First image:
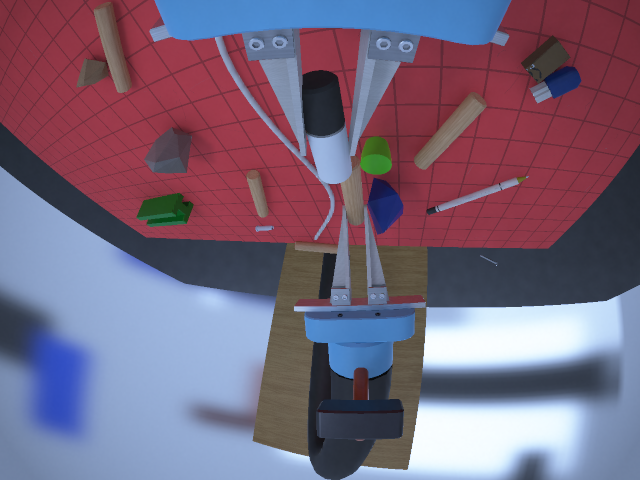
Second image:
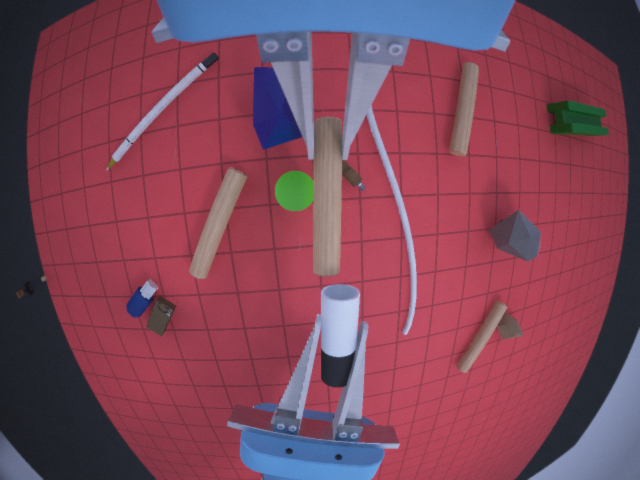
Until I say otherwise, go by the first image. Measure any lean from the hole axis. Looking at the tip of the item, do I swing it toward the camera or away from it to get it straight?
Away
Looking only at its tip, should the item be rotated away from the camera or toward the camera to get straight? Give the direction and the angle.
Away from the camera, 6°
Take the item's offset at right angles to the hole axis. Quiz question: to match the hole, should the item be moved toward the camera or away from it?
Toward it
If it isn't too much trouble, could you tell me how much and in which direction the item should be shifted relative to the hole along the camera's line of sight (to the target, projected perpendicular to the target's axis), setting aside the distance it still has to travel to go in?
12.6 mm toward the camera
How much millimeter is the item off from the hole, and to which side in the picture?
9.6 mm to the right
